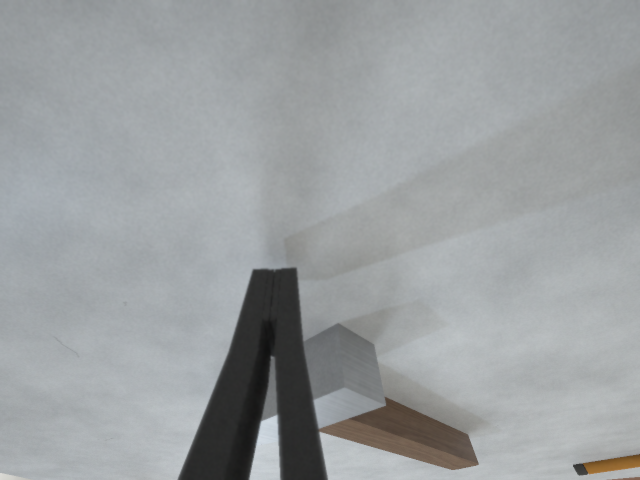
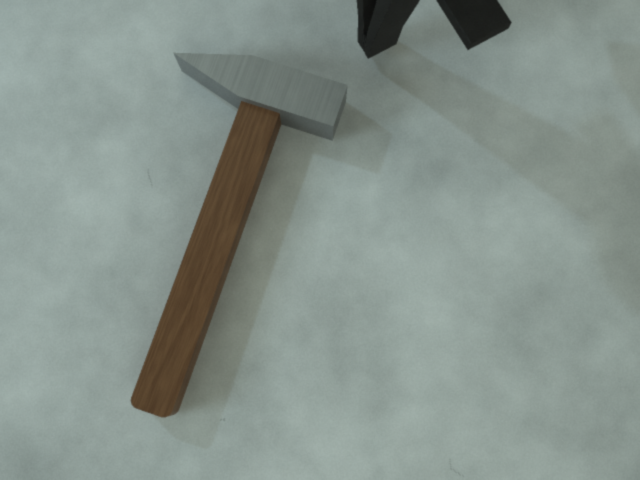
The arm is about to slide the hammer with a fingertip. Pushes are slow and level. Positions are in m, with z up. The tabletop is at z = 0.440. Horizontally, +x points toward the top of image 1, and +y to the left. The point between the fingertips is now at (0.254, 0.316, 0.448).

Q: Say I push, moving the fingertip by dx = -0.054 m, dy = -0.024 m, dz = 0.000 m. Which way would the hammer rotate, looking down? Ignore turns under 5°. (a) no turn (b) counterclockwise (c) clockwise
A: c
